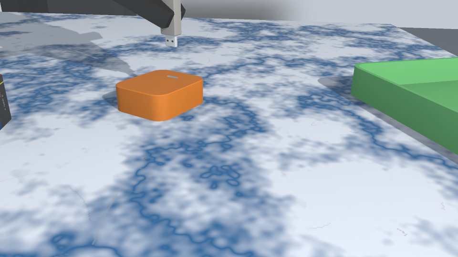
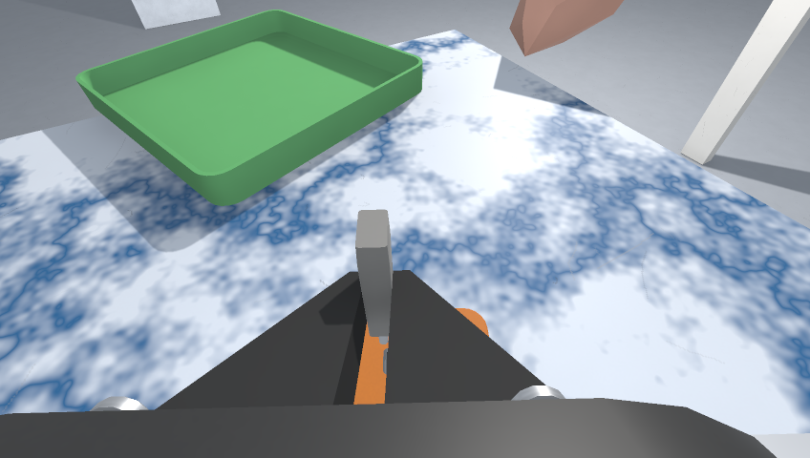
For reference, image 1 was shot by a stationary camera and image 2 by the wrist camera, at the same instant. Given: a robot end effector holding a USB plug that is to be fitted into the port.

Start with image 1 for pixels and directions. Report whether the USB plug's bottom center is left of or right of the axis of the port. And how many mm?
0 mm
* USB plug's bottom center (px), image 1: (171, 46)
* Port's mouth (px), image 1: (172, 76)
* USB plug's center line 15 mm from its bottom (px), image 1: (170, 20)
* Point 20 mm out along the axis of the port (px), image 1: (171, 44)
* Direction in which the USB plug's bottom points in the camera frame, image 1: [-0.02, 0.91, 0.40]
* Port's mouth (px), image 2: (387, 361)
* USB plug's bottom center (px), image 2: (384, 331)
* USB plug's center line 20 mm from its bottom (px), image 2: (379, 290)
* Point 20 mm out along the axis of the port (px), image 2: (384, 329)
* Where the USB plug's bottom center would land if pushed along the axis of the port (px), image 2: (387, 360)
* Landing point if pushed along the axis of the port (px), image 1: (172, 76)
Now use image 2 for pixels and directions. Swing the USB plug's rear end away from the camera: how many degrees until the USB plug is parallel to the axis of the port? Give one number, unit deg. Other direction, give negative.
0.0
